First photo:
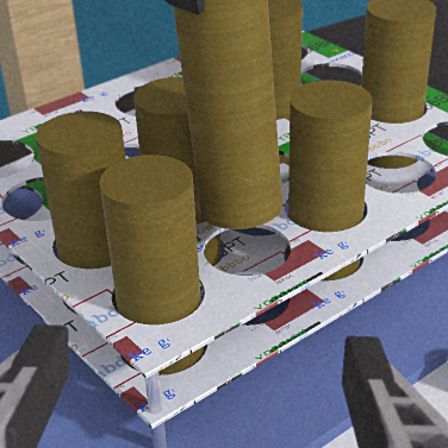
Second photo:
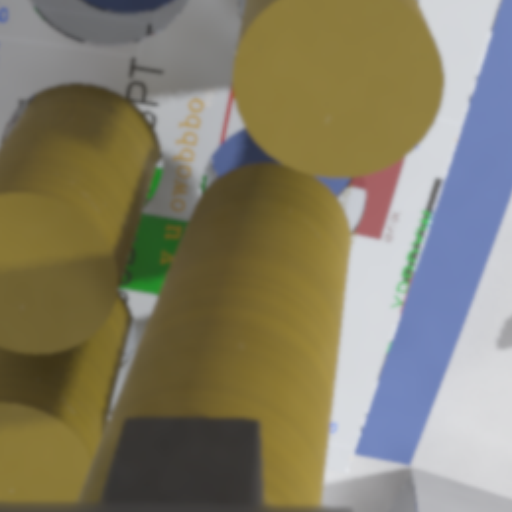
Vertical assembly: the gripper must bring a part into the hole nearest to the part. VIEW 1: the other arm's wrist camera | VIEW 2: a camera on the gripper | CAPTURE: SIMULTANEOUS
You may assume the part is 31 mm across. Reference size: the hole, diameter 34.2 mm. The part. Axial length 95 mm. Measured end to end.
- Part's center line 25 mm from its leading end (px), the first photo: [235, 148]
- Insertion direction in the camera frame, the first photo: [0.02, 0.78, 0.63]
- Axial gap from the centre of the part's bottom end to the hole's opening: 18.5 mm
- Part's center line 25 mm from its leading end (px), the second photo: [253, 301]
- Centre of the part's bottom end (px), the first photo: [241, 207]
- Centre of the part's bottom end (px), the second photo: [270, 236]
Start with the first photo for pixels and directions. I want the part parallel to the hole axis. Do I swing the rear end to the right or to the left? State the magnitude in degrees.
Right, 4 deg
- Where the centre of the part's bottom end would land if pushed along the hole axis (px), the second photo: [272, 196]
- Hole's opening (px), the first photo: [247, 248]
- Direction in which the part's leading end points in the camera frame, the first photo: [0.09, 0.81, 0.58]
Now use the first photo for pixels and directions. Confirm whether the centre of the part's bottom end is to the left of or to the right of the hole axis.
Left
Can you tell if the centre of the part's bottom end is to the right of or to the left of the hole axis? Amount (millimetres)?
Left, 1.7 mm
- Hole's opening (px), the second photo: [282, 196]
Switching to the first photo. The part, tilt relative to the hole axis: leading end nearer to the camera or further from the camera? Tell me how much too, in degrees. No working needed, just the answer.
Nearer, 3 deg
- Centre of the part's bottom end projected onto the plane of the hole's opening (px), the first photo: [242, 246]
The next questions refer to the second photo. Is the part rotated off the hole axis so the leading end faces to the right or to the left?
Right
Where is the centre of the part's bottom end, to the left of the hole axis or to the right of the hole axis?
Left
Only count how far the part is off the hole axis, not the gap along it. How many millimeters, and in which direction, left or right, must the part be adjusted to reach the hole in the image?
2.1 mm, right
